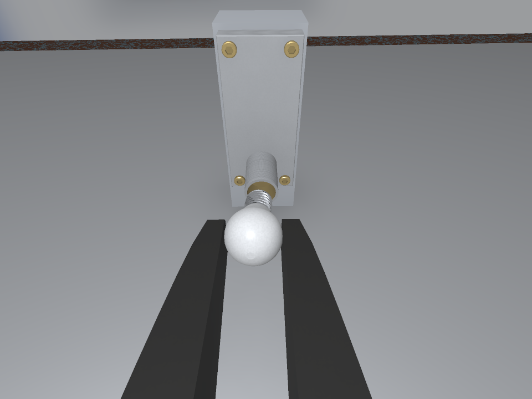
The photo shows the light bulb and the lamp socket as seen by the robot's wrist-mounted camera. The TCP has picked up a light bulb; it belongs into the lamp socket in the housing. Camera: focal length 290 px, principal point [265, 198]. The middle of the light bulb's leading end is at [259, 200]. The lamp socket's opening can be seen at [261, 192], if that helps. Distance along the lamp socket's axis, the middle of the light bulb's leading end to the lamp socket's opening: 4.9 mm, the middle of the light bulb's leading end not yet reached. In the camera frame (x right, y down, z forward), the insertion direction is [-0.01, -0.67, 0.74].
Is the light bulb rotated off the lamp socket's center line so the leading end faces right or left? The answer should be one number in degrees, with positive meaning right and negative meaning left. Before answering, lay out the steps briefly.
Leading end at [259, 200]
30 mm back along its center line: [253, 236]
If it were straight, that would be at [258, 246]
The difference has a component of 5.1 px left
At about 2.3 px/mm, that's 5.1 / 2.3 = 2.2 mm
Its tail end leans asin(2.2 / 30) = 4° that way, so its leading end points right
So: 4
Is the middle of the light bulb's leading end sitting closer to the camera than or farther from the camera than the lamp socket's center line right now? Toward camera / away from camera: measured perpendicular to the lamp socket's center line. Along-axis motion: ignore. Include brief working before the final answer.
Leading end at [259, 200], lamp socket at [261, 192]
Gap along the axis ≈ 4.9 mm
Pushed straight in, it lands at [259, 194]
Its miss has a component of 1.7 px farther from the camera
Scale that way ≈ 1.43 px/mm
Offset = 1.7 / 1.43 = 1.2 mm
So: farther
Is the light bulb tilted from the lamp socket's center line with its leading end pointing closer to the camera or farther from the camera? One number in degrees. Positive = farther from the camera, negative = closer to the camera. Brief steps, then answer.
If it were straight, the light bulb would be seen about 42° from end-on
It's seen about 31° from end-on
Its tail end leans 42 - 31 = 11° closer to the camera, so its leading end points farther from the camera
So: 11
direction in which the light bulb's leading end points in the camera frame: [0.06, -0.51, 0.86]
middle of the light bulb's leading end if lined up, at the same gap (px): [261, 198]
